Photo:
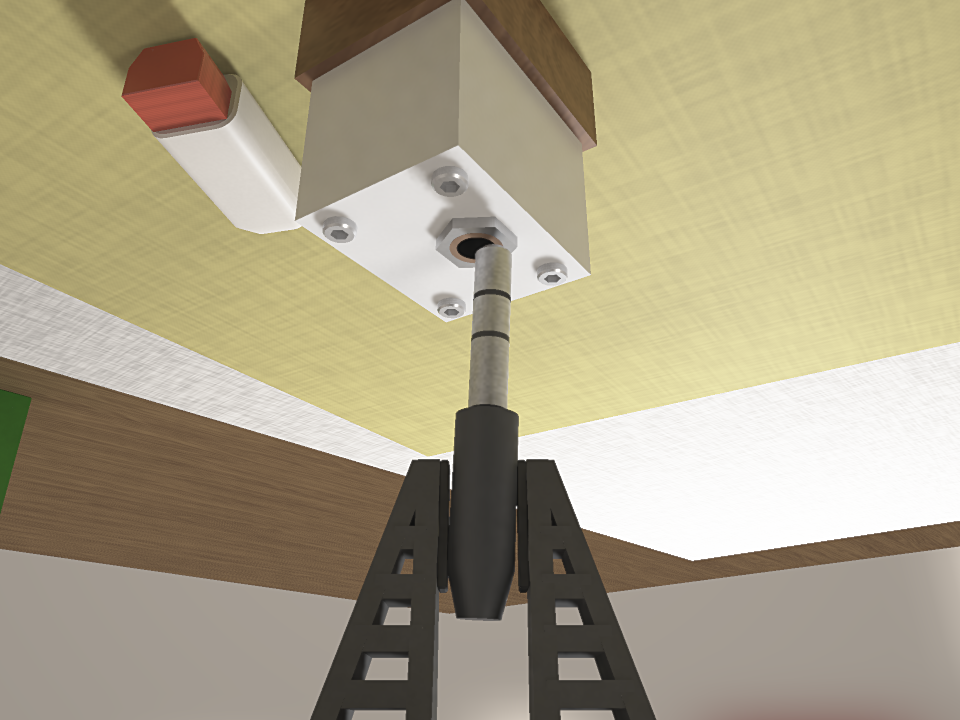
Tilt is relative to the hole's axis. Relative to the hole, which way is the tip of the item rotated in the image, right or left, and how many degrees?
Right, 2 degrees
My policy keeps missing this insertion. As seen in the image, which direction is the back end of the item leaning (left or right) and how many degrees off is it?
Left, 2 degrees
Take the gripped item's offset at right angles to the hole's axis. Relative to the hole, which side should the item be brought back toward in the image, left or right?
Left
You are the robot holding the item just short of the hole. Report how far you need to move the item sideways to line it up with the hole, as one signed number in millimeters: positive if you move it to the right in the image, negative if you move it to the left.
-3 mm
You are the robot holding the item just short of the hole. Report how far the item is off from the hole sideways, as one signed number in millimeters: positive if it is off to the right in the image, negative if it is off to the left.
+3 mm
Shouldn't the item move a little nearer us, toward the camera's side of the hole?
No
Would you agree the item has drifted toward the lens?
Yes
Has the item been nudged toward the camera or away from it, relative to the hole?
Toward it
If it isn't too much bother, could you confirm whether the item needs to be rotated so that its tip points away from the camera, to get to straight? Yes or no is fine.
Yes
